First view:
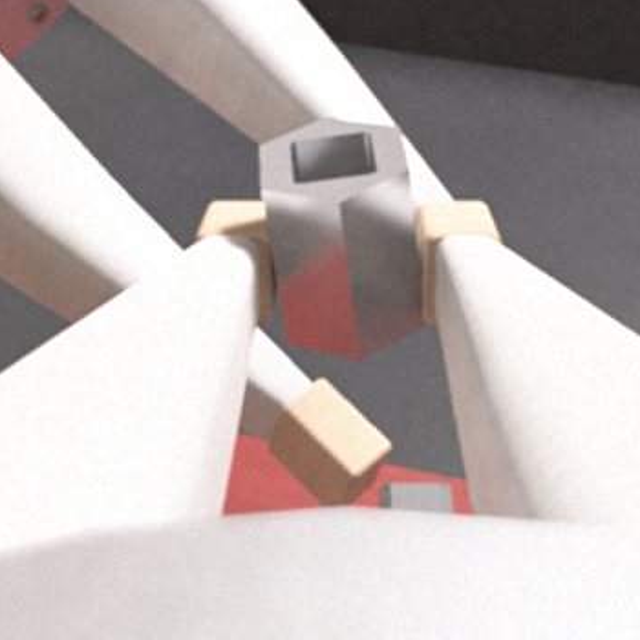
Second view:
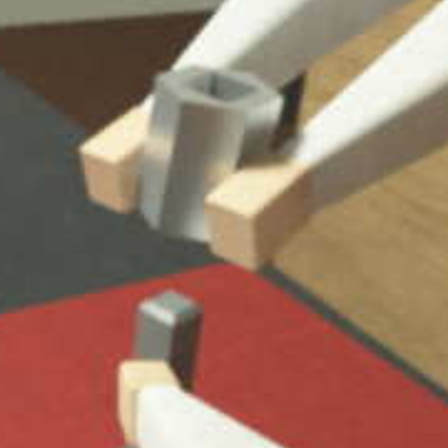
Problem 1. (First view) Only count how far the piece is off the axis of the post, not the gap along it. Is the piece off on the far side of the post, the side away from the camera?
Yes
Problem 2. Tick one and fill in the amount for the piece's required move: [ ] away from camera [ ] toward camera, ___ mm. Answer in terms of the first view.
Toward camera, 8 mm
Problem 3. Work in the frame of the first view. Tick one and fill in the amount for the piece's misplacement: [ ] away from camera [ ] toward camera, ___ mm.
Away from camera, 8 mm
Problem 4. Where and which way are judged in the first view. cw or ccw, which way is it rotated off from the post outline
ccw
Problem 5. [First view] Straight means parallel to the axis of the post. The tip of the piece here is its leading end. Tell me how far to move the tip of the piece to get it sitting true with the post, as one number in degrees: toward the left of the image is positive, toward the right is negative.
6.3°
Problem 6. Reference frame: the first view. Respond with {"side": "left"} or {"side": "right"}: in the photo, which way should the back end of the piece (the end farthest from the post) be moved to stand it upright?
{"side": "right"}
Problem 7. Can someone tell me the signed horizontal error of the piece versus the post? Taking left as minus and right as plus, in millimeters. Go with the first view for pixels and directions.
-9 mm
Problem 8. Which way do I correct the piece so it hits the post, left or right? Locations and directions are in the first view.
right
